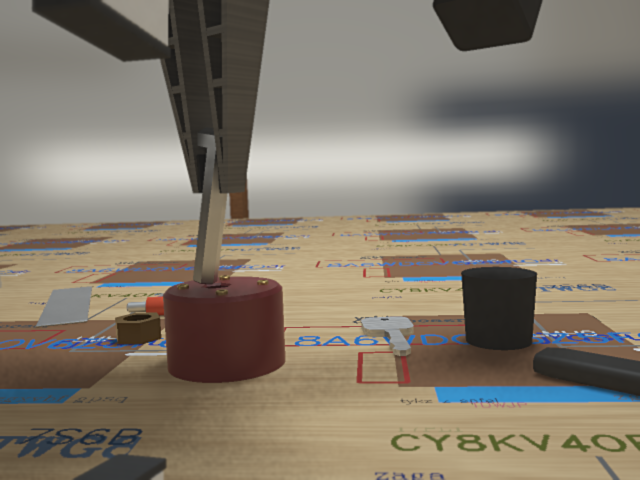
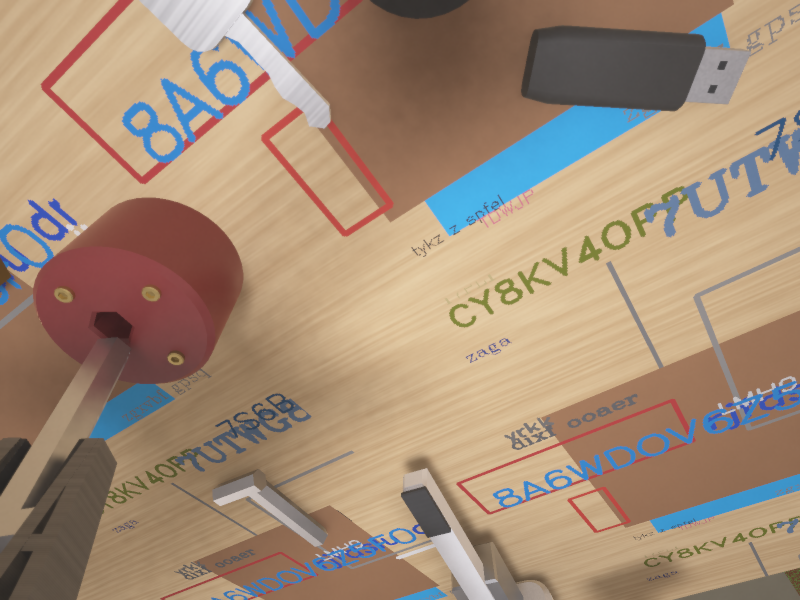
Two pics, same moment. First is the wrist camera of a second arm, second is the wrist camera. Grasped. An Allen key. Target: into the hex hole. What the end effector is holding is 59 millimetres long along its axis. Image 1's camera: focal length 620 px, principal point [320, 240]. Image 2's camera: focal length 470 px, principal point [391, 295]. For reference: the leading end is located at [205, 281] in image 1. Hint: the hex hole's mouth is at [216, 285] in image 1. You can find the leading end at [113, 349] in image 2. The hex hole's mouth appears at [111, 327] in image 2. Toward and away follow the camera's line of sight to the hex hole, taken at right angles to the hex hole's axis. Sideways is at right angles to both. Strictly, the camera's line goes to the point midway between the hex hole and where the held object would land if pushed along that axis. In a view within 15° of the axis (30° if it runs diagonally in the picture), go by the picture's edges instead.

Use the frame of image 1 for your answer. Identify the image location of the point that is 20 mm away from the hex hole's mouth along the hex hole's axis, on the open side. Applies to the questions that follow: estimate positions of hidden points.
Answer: [213, 235]
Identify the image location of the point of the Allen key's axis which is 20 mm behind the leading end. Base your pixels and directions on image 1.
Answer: [210, 232]
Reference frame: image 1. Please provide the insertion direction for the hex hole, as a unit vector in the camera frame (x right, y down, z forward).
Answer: [0.03, 0.99, 0.12]
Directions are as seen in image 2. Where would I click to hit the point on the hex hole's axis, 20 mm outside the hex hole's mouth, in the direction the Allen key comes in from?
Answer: [69, 381]
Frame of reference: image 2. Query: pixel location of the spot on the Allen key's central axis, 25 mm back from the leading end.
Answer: [76, 415]
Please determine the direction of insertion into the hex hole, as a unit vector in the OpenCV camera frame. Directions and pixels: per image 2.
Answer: [0.00, -0.57, 0.82]
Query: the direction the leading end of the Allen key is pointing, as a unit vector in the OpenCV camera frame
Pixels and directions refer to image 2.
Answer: [-0.17, -0.51, 0.85]
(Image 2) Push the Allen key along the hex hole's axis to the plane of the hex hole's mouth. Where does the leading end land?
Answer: [117, 343]
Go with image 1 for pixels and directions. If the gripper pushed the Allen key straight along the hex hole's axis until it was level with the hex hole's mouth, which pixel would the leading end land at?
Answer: [205, 287]
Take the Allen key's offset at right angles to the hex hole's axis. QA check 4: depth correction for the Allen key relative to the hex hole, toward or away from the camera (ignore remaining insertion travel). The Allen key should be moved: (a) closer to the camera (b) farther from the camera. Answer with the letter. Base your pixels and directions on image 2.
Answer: a
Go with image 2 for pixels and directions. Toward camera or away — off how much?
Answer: 4.2 mm away from the camera.
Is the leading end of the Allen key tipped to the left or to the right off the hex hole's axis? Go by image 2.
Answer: Left
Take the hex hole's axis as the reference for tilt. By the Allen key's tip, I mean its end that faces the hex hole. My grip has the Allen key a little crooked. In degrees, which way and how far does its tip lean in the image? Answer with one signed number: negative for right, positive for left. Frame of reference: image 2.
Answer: 4°
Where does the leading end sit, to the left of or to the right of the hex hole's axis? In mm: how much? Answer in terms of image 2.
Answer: 3.6 mm right
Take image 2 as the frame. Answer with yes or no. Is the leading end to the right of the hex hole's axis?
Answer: Yes
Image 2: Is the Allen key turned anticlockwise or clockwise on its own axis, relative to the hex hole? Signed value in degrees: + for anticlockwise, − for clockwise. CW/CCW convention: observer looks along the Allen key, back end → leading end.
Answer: -1
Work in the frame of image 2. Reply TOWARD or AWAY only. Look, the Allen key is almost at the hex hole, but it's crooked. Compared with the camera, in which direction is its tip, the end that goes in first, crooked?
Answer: AWAY
